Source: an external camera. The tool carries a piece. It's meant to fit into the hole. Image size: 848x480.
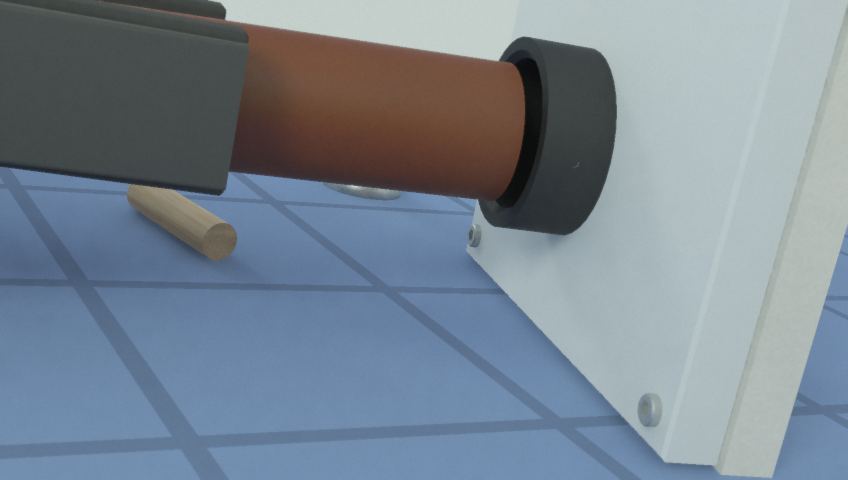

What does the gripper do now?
It's lined up and straight, so slide it straight in.
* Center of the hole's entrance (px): x=508, y=132
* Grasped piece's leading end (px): x=497, y=132
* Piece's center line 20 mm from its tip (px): x=387, y=117
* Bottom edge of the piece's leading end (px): x=488, y=200
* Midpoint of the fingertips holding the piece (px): x=222, y=91
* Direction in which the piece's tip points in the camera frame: [0.95, 0.09, 0.29]
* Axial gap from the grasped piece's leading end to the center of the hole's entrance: 2.2 mm
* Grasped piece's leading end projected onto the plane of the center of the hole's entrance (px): x=509, y=133
